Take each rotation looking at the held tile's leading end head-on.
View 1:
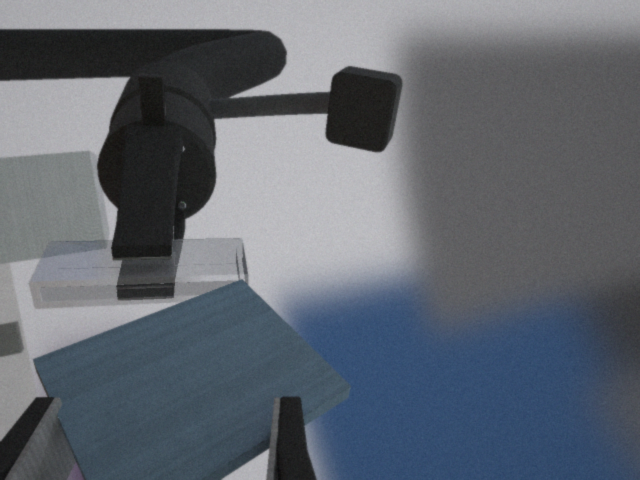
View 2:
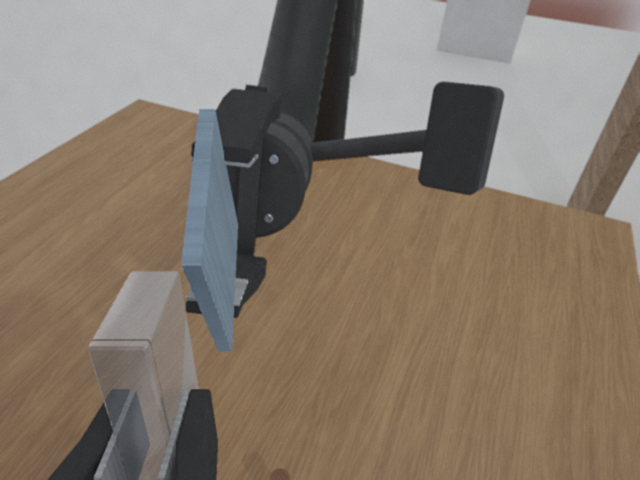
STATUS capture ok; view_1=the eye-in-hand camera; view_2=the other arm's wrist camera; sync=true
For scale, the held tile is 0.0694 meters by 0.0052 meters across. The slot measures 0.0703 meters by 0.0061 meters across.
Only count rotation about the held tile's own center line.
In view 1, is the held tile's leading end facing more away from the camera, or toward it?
Away
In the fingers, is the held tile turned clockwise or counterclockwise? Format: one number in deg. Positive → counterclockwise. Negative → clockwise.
9
